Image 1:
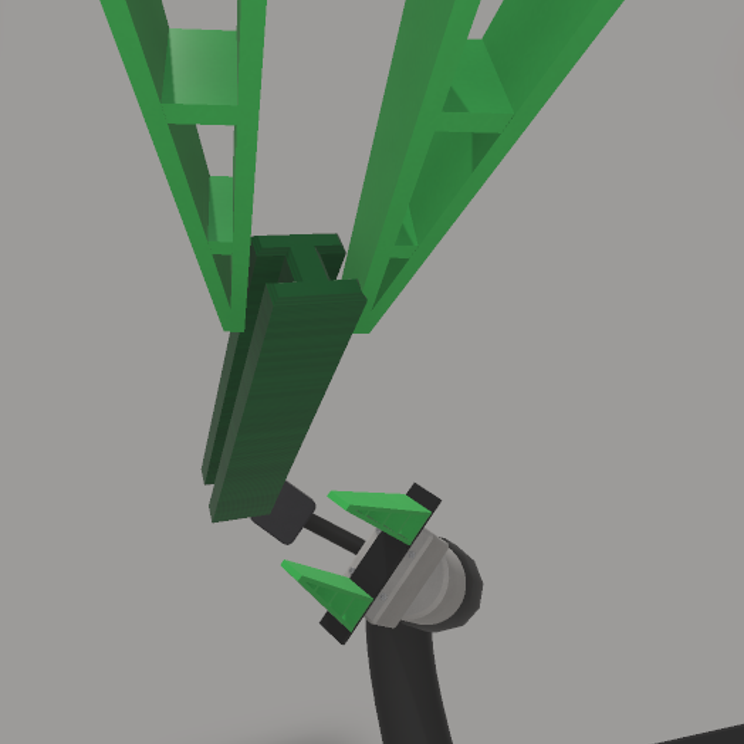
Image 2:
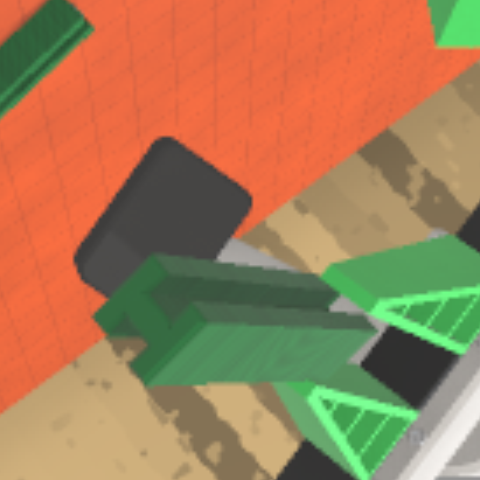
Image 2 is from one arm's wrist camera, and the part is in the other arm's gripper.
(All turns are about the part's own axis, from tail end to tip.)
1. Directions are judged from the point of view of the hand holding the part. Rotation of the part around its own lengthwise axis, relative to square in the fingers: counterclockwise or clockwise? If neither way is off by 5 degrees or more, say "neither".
Counterclockwise

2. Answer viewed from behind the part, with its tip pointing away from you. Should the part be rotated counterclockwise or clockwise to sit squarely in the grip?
Clockwise

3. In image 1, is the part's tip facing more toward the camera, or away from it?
Away

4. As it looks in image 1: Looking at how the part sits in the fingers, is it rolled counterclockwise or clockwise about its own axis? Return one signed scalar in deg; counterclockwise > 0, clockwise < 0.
12
